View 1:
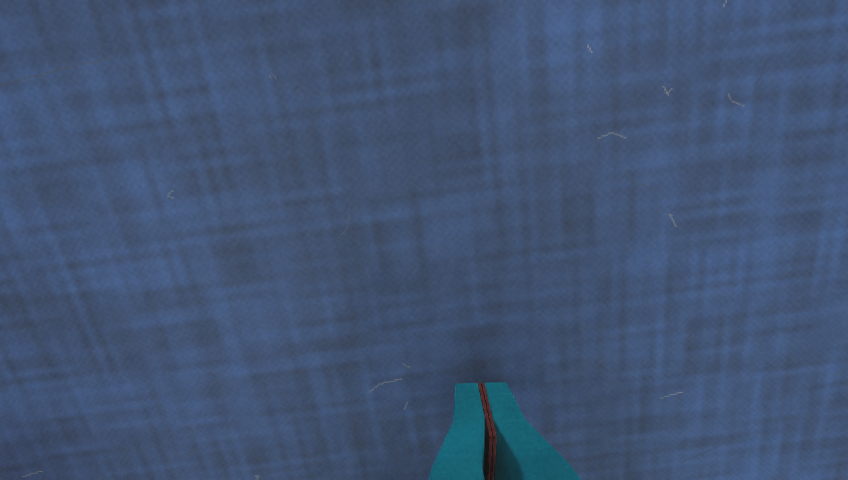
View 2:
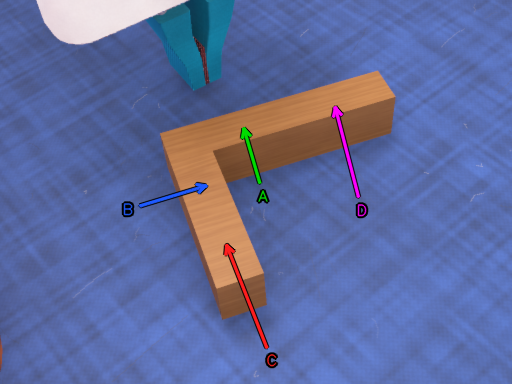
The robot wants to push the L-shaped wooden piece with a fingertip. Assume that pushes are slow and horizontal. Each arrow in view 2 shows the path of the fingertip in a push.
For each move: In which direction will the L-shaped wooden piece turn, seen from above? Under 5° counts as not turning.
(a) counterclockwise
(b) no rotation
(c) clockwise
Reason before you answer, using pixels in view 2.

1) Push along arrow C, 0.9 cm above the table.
Center of mass: (257, 169)
Path: (266, 347) to (226, 245)
Looking along the push, its line passes 2.3 cm left of the center of mass.
Pushing on the left turns it clockwise.
Answer: c
